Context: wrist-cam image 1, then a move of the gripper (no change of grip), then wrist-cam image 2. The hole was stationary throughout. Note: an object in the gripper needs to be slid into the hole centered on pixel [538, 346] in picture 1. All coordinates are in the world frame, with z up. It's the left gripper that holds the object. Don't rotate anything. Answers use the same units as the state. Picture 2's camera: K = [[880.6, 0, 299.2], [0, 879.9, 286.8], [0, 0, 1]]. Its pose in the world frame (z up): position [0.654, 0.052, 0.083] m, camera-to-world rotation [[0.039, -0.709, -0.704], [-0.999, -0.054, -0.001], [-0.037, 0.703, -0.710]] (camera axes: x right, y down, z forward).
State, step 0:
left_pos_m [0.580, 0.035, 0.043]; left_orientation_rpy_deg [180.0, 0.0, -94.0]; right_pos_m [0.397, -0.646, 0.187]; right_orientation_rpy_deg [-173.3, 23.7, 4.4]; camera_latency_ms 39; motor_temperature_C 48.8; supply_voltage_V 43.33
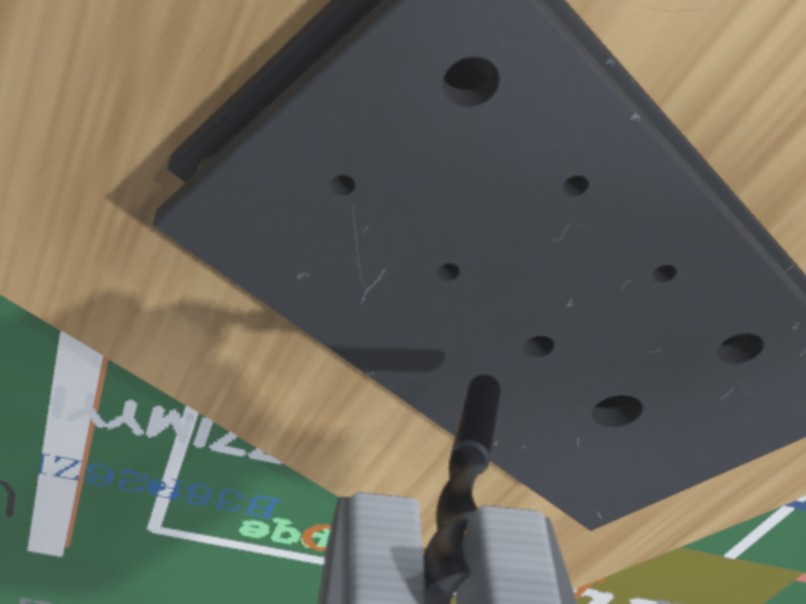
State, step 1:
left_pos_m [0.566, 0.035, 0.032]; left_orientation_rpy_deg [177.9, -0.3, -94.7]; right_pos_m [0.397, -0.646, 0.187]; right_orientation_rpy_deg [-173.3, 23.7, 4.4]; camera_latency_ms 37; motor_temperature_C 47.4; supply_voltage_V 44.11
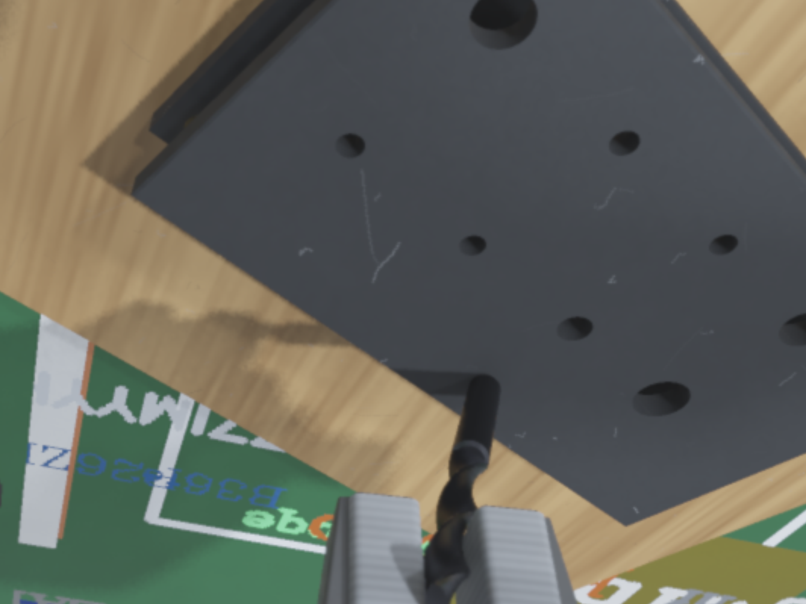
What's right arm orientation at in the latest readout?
[-173.3, 23.7, 4.4]

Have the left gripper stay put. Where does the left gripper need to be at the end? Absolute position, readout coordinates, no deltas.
[0.566, 0.035, 0.032]
